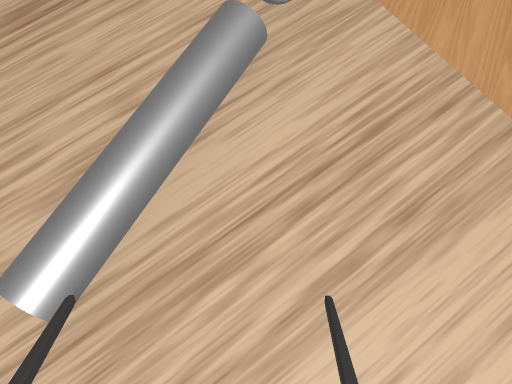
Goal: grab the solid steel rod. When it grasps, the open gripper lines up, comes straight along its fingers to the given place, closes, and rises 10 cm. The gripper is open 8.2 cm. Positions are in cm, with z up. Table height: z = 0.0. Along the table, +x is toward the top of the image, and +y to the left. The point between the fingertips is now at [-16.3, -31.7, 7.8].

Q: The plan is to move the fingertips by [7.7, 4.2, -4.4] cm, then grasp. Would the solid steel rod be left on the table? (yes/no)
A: yes
